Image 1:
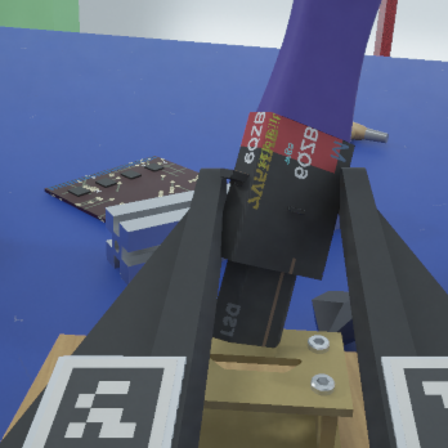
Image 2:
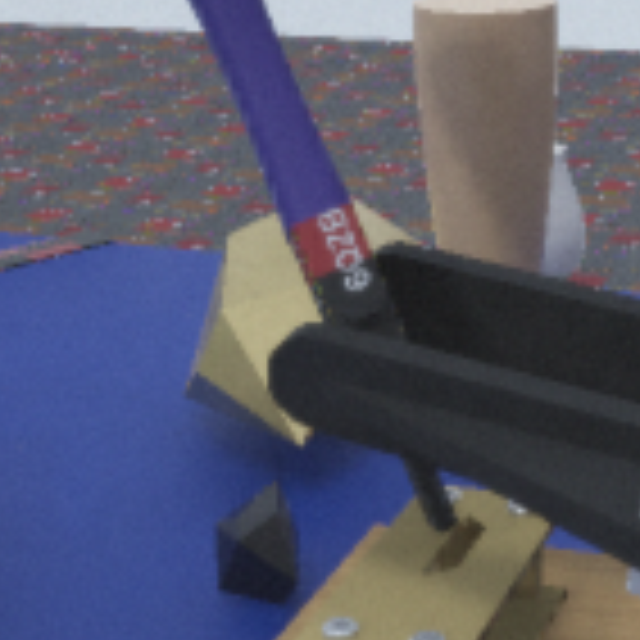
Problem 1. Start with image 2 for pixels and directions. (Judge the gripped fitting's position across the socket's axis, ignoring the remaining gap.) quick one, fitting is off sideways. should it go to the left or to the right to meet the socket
to the right
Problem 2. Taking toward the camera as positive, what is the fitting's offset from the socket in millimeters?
1.1 mm
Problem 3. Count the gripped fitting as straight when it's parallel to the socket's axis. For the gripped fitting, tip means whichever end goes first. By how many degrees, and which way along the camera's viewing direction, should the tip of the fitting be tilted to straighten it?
21° away from the camera
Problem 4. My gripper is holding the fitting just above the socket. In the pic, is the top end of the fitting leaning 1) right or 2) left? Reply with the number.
2
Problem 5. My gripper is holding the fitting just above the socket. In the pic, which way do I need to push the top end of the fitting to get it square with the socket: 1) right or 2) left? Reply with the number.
1
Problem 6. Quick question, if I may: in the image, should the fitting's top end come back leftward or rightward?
It should come back 20° rightward.
